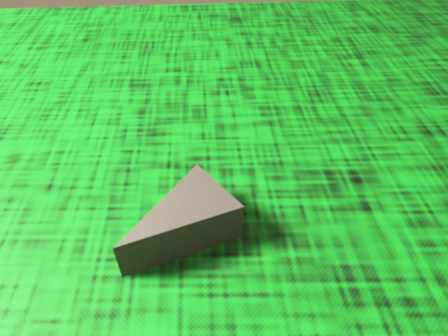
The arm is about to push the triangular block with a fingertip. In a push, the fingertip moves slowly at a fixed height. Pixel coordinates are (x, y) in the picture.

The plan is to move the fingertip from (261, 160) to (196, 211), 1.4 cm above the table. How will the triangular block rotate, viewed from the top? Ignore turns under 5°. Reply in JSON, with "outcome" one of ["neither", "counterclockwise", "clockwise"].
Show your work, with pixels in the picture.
In the picture, it goes mostly left.
The center of mass is at (187, 219).
The push's line passes through the center of mass.
Pushing left, through the center of mass, slides it with almost no turn.
Answer: {"outcome": "neither"}
